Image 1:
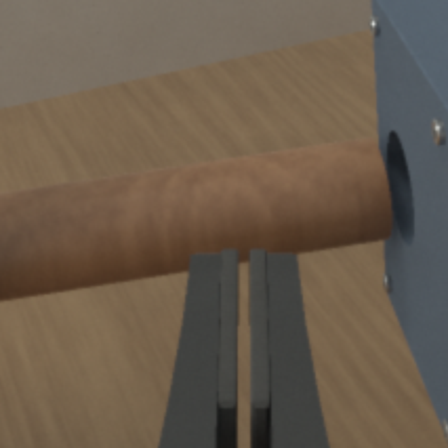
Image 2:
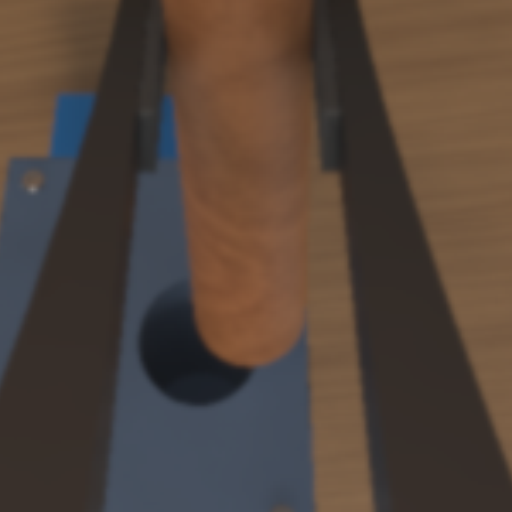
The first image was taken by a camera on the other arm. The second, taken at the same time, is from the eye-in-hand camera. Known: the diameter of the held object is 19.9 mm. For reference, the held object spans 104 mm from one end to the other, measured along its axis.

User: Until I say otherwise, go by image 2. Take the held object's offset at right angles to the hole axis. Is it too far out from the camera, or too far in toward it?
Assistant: Too far out from the camera, 4.6 mm.
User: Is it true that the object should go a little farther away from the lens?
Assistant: No
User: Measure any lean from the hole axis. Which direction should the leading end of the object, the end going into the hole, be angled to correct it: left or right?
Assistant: left
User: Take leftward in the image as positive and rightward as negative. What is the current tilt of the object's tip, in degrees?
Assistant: -2.4°
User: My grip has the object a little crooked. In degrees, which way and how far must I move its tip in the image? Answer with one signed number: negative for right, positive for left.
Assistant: 2.4°
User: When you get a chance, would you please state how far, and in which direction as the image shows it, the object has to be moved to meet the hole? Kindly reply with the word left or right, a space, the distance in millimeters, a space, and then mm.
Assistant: left 8.9 mm
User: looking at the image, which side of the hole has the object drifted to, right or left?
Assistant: right
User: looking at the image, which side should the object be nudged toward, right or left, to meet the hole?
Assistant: left
